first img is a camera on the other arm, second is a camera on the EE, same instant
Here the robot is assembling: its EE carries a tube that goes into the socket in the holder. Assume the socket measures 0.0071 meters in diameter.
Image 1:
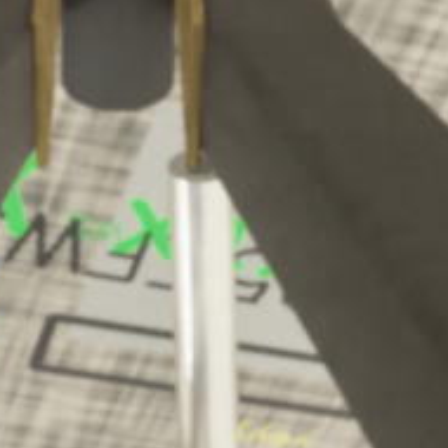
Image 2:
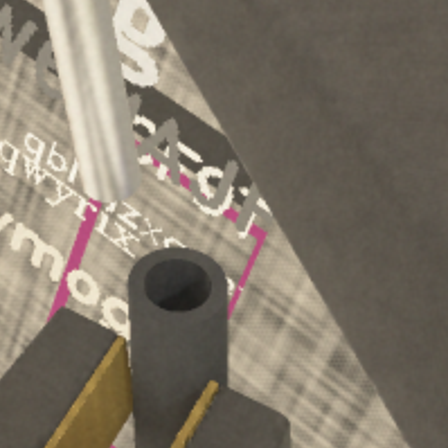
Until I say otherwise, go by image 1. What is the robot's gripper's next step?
Tilt the tube's back end 3° left and 6° away from the camera, pivoting on its tip. Move the tube 7.8 mm left and 0.8 mm toward the camera. Then slide it straight in.
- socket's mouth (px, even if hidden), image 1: (117, 78)
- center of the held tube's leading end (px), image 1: (200, 165)
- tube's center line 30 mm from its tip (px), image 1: (207, 412)
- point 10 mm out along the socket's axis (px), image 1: (117, 165)
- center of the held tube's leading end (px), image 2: (111, 178)
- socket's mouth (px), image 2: (177, 285)
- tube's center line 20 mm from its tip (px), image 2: (82, 35)
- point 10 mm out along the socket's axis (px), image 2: (175, 213)
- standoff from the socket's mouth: 10.4 mm
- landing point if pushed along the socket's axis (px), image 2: (115, 252)
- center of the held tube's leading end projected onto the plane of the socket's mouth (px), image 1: (203, 75)
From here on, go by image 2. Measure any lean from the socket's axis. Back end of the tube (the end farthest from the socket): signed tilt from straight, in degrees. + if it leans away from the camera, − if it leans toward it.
-4°
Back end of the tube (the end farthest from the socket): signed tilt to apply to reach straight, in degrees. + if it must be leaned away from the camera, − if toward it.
4°
